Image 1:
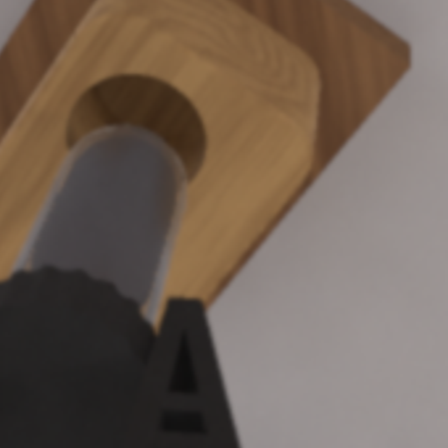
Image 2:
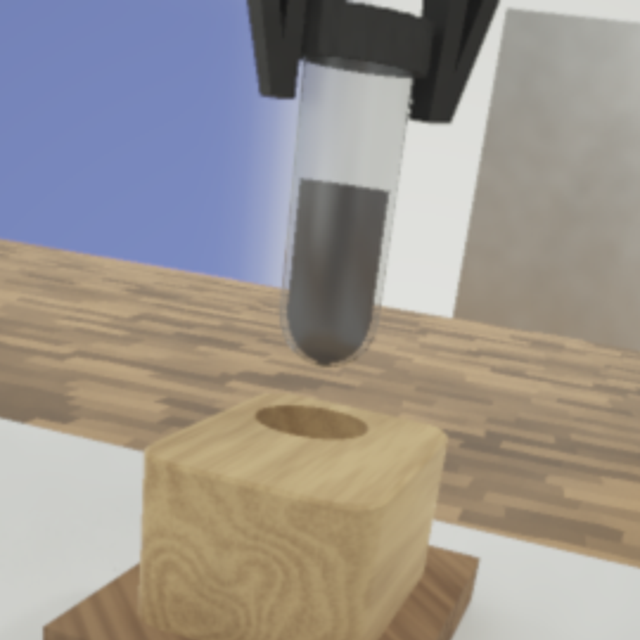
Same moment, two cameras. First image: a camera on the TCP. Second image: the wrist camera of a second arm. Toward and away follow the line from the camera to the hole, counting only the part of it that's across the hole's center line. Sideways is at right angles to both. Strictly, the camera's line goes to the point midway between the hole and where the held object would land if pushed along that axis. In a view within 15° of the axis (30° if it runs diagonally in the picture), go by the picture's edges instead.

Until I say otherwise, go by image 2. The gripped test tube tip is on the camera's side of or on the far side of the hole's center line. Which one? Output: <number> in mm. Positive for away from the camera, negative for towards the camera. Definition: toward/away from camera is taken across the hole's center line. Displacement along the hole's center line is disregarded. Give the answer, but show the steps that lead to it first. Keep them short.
Image 2: leading end at (323, 365), hole at (312, 421)
Image 1: leading end at (132, 163), hole at (135, 140)
Let g be the gap along the axis, d the offset away from image 2's camera, and s the offset to the right in image 2
s ≈ 1.1 mm
In image 2 it looks 12.0 mm out along the axis: 0.96 g + 0.27 d = 12.0
In image 1 it looks 3.7 mm out along the axis: 0.45 g - 0.89 d - 0.09 s = 3.7
Solving: g = 12.0 mm, d = 1.8 mm
Final answer: 1.8
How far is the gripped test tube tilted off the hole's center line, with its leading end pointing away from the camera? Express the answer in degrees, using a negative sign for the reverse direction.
0
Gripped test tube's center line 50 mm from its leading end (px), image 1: (71, 328)
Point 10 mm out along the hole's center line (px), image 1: (125, 165)
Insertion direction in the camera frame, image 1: [0.00, -0.52, 0.86]
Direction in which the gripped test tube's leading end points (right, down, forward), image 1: [0.00, -0.51, 0.86]
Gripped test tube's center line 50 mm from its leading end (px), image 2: (354, 102)
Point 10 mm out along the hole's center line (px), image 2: (317, 375)
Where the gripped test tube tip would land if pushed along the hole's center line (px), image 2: (317, 419)
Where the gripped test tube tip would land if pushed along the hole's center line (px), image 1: (143, 132)
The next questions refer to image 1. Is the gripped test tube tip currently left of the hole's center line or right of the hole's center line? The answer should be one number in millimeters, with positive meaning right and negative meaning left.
0.9
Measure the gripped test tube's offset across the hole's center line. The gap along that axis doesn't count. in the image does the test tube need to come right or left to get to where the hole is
left
